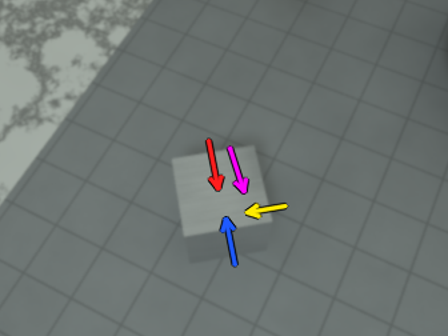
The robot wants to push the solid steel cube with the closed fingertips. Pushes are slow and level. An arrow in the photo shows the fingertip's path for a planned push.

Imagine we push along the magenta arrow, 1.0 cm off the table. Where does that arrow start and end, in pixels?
From [229, 148] to [244, 191]

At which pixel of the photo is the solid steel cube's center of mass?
[221, 206]

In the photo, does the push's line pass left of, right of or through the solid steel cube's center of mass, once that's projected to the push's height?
Right of it

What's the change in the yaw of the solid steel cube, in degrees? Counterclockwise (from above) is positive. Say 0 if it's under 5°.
-17
